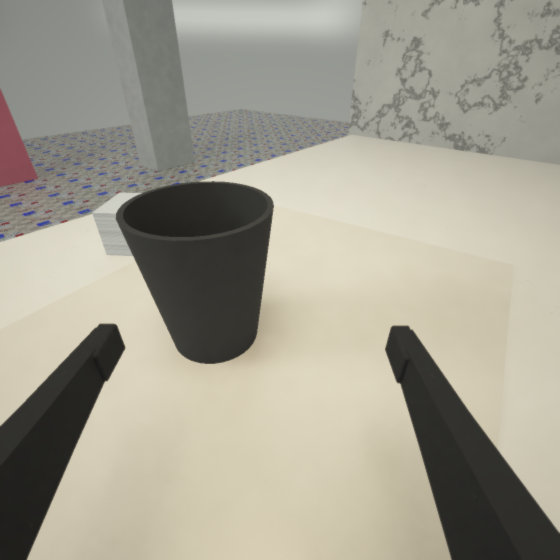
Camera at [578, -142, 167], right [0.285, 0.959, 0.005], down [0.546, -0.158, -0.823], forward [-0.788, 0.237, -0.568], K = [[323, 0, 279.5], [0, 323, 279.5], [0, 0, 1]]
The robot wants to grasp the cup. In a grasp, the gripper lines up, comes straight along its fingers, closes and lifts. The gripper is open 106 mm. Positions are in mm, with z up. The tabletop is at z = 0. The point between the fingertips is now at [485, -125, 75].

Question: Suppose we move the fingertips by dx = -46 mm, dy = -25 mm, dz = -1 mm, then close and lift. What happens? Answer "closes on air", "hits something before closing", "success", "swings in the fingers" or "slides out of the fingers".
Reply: closes on air

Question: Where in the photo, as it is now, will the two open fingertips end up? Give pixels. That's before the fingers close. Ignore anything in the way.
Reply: [78, 283] and [292, 284]

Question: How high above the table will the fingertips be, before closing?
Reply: 75 mm
